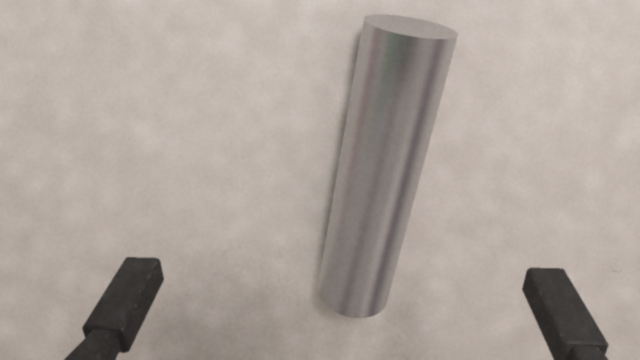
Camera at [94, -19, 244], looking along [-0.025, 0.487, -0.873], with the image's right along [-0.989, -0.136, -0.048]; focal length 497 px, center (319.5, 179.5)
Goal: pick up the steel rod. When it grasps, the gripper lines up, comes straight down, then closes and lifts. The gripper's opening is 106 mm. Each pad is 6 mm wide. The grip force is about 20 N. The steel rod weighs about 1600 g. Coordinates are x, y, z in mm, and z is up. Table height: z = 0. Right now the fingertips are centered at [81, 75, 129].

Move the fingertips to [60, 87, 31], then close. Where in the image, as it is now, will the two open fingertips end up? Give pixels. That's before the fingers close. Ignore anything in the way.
[271, 164] and [493, 168]

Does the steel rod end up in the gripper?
No.
